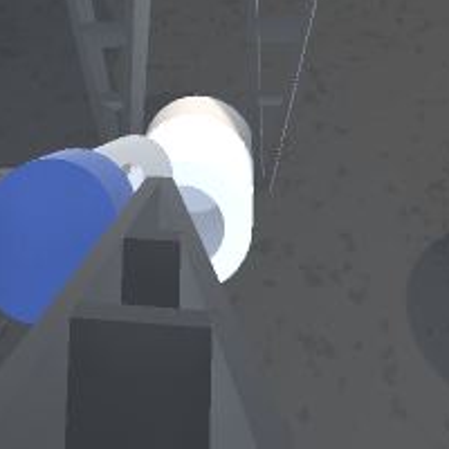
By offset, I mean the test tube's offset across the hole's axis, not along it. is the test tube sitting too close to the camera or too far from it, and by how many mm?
too close to the camera, 14 mm

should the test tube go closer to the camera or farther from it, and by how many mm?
farther from the camera, 14 mm

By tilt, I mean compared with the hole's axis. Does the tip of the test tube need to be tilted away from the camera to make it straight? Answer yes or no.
no

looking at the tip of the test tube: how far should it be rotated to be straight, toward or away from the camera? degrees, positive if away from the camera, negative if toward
-18°

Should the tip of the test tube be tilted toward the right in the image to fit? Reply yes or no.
no

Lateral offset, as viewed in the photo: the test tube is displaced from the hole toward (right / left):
Left
